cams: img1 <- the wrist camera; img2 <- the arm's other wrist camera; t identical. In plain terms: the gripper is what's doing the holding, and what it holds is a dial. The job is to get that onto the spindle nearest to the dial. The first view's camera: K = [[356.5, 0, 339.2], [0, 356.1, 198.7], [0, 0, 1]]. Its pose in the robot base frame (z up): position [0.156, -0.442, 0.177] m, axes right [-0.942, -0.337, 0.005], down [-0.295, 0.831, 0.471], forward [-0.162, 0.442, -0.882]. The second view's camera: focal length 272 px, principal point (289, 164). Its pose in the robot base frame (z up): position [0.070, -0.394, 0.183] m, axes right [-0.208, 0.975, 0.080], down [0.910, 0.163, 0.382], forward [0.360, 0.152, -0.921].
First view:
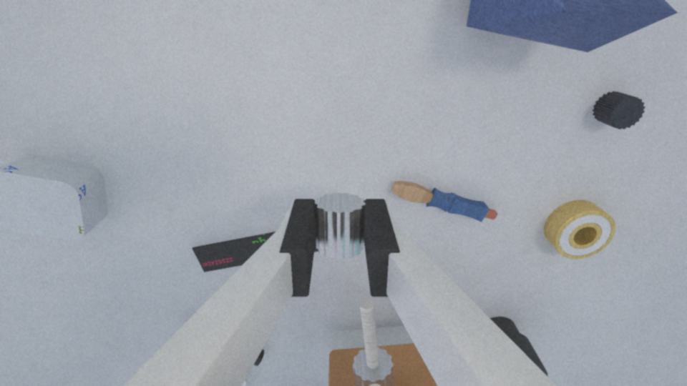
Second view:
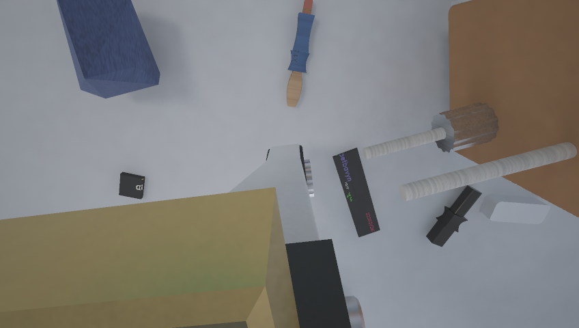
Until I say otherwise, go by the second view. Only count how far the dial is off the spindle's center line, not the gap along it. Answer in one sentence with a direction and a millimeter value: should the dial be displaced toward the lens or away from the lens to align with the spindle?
It should be displaced 8.9 mm toward the lens.

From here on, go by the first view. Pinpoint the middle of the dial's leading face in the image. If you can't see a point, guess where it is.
(340, 246)

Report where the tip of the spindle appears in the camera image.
(366, 304)

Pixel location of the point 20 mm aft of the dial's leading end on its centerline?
(340, 202)

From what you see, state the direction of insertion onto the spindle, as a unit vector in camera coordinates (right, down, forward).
[0.11, 0.88, 0.47]

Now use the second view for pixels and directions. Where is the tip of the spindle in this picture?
(364, 153)

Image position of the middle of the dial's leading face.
(311, 177)

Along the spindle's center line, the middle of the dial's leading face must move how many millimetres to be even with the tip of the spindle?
27.8 mm

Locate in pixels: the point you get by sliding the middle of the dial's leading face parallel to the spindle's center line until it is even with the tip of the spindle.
(363, 164)

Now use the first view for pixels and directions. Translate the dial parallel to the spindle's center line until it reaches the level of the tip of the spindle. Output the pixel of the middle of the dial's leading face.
(347, 296)

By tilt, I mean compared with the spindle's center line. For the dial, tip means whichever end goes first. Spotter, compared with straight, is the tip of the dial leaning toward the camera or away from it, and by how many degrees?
Toward the camera, 4°

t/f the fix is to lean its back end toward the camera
true
